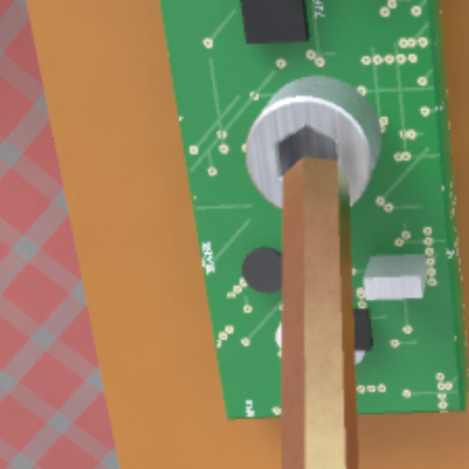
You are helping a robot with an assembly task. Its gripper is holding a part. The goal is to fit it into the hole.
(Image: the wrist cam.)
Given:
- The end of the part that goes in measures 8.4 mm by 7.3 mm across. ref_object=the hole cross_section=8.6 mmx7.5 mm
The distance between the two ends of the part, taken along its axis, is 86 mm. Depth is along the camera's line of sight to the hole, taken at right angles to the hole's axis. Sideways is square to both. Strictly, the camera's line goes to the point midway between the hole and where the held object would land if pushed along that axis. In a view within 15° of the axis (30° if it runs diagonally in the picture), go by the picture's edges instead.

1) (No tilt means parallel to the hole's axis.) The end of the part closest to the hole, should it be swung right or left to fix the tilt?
It should be swung right.

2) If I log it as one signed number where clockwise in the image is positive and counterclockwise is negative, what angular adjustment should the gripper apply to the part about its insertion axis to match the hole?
13°

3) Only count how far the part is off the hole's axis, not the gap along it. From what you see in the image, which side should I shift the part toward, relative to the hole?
The left

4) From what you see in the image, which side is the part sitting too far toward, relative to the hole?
The right

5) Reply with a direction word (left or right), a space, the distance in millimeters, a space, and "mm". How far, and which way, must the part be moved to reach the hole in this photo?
left 1.8 mm

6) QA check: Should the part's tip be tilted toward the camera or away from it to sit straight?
The tip should be tilted 21° away from the camera.
